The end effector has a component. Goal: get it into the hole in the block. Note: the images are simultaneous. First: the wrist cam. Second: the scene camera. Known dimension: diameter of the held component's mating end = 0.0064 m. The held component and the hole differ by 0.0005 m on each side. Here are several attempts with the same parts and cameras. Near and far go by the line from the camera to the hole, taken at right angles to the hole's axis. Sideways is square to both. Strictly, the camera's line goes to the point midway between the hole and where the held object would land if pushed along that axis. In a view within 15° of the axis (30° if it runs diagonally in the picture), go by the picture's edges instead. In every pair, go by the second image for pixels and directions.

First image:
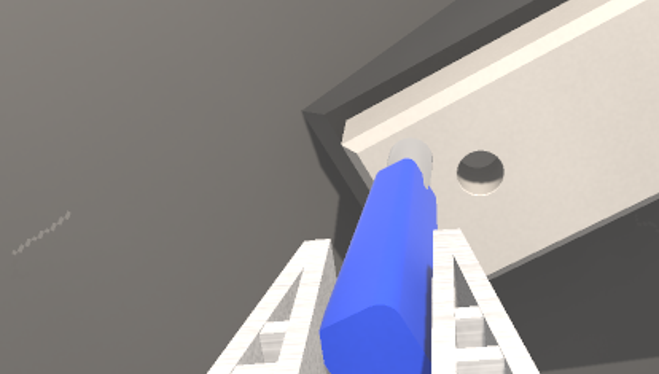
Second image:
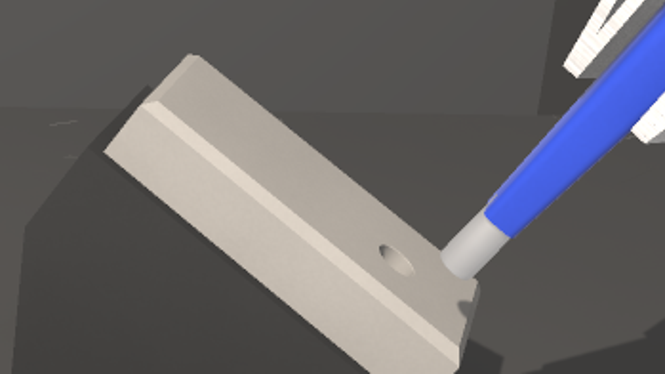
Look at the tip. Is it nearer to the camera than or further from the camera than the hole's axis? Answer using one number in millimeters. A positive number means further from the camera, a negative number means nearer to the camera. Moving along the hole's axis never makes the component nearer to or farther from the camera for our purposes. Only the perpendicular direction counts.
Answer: -10.0
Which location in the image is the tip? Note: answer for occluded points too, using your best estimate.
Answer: (454, 265)
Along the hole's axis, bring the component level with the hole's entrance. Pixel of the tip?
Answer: (416, 308)
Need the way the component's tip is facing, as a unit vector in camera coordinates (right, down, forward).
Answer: [-0.56, 0.74, 0.38]
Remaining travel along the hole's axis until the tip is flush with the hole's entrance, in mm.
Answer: 10.5 mm

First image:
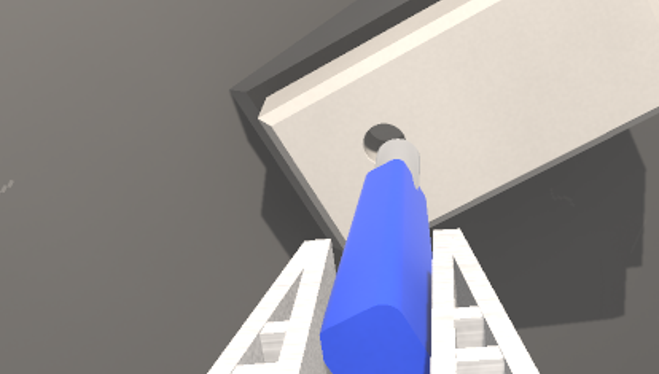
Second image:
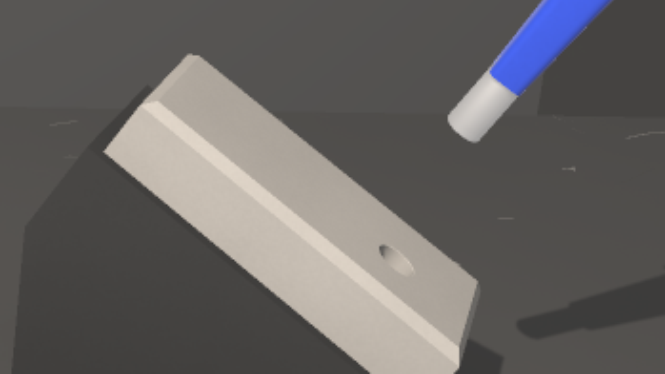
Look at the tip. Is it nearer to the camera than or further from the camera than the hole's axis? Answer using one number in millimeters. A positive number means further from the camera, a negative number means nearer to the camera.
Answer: -6.6
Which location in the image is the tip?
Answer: (462, 129)
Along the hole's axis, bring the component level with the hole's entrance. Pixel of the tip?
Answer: (359, 246)
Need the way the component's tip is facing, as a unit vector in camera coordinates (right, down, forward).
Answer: [-0.54, 0.76, 0.36]
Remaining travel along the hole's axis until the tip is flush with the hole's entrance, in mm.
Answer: 28.4 mm

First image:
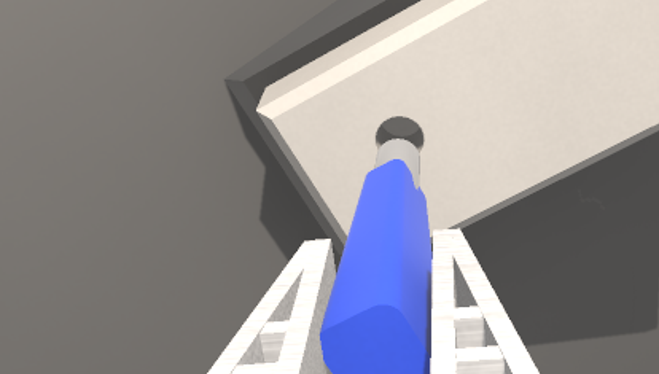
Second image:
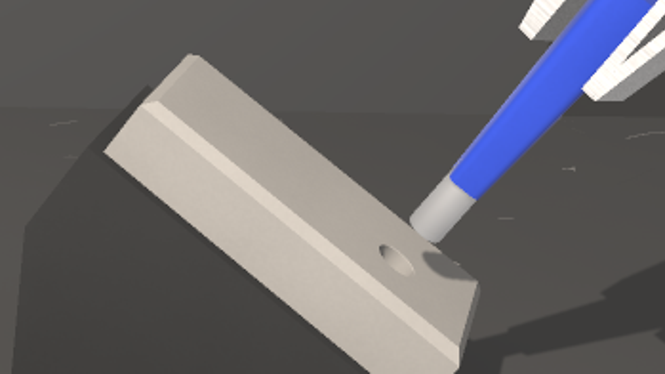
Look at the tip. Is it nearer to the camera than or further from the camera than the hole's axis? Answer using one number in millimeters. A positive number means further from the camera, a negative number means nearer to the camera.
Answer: 0.0
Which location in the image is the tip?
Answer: (424, 229)
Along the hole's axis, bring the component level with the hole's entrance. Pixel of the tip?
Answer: (396, 260)
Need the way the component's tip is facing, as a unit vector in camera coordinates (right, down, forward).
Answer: [-0.54, 0.76, 0.36]
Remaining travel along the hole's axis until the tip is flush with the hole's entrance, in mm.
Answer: 7.7 mm
